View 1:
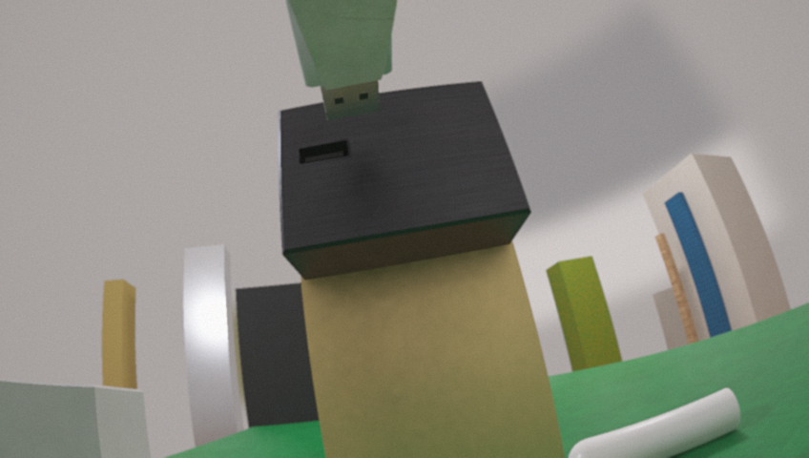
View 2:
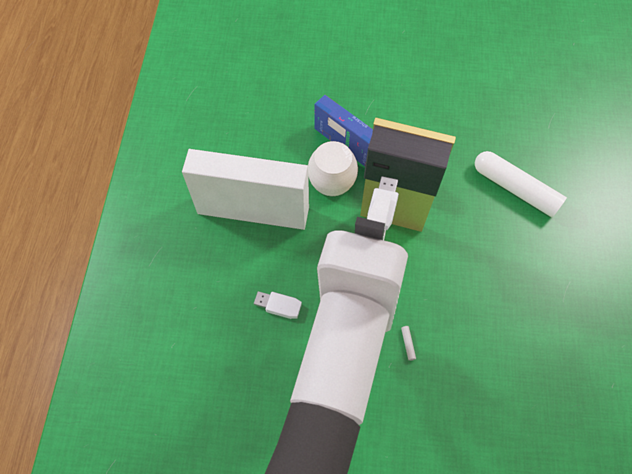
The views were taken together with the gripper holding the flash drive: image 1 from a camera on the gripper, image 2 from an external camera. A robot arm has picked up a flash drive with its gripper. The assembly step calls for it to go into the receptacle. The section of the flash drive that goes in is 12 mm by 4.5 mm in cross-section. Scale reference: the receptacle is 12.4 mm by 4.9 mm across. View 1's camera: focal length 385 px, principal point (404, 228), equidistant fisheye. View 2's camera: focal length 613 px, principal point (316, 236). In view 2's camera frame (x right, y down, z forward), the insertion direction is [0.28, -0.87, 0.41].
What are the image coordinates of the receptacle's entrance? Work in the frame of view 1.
(323, 152)
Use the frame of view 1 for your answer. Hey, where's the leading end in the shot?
(352, 109)
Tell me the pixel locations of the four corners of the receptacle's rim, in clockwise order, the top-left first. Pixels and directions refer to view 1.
(298, 148), (346, 139), (348, 155), (299, 164)
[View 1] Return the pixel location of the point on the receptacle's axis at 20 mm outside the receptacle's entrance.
(306, 98)
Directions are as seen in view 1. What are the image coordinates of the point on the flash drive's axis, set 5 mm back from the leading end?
(350, 93)
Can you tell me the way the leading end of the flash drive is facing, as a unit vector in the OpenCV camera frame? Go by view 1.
[-0.01, 0.44, 0.90]
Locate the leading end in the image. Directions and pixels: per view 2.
(389, 179)
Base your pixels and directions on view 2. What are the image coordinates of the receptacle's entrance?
(381, 165)
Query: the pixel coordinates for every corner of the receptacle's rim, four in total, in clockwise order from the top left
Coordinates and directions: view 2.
(373, 162), (389, 166), (388, 169), (372, 165)
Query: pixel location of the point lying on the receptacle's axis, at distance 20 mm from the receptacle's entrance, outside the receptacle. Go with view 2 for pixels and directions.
(374, 188)
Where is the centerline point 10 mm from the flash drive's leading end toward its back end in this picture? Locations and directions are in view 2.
(386, 190)
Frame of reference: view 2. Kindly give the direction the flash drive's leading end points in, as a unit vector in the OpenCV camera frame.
[0.26, -0.85, 0.46]
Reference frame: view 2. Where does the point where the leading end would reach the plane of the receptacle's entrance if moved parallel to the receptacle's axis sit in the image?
(393, 167)
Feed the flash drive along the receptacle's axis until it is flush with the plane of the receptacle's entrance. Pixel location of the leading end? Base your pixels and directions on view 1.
(357, 138)
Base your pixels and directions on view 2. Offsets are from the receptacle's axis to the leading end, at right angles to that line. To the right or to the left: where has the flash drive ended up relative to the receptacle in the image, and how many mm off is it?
To the right, 8.8 mm
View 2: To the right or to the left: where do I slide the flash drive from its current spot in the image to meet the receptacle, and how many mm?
To the left, 8.8 mm
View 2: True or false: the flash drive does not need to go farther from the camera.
False
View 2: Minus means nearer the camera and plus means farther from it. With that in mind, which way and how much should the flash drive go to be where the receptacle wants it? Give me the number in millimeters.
+2.6 mm
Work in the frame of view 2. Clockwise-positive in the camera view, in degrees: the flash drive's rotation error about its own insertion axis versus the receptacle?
-3°
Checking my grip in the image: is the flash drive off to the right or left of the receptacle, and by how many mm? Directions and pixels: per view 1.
Right, 9.1 mm
